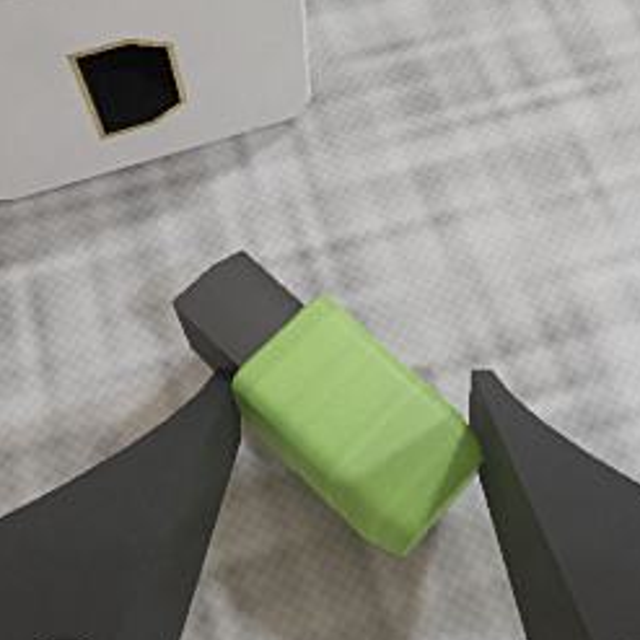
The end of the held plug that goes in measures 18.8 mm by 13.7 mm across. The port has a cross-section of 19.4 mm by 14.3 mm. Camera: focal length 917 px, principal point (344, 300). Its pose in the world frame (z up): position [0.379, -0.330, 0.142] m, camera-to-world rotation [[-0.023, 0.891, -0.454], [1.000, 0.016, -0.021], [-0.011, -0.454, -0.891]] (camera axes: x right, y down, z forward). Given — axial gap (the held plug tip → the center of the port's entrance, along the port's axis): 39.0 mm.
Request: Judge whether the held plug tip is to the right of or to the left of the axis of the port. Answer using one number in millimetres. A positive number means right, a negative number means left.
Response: 2
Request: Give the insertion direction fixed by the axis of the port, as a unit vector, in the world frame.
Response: [-0.93, -0.36, 0.00]
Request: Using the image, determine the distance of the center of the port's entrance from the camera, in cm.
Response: 16.1 cm
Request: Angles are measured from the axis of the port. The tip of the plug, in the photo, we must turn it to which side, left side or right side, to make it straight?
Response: right
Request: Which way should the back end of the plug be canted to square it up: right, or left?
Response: It should be canted left.
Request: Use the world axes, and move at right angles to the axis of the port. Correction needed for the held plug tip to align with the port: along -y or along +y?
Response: -y
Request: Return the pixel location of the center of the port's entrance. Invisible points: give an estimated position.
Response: (132, 86)
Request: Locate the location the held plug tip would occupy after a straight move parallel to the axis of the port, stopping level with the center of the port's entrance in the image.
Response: (151, 107)
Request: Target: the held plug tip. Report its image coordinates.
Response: (213, 296)
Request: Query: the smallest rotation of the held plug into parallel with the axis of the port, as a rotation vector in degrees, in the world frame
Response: [1, -3, -27]
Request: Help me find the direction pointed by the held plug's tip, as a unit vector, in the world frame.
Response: [-0.67, -0.74, 0.06]
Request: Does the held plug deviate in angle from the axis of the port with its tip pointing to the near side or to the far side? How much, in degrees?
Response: 4° to the near side
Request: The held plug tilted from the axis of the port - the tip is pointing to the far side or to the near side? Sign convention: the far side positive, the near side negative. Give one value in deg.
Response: -4
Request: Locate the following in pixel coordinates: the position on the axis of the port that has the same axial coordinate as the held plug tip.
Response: (195, 281)
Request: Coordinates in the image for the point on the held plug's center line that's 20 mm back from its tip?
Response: (306, 381)
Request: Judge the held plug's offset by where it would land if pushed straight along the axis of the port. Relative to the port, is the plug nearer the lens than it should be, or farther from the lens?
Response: Farther
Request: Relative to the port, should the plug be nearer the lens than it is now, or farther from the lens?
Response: Nearer
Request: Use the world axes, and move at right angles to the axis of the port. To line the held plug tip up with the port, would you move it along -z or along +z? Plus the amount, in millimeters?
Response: 6 mm +z
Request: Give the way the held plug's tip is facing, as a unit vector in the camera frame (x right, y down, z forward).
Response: [-0.72, -0.63, 0.27]
